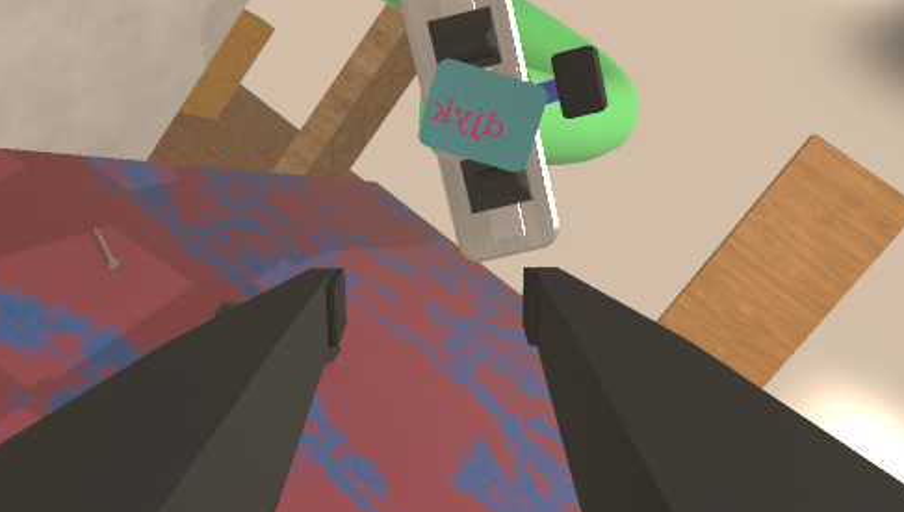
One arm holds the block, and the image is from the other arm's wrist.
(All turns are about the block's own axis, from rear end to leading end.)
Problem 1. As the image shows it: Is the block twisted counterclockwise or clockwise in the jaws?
clockwise
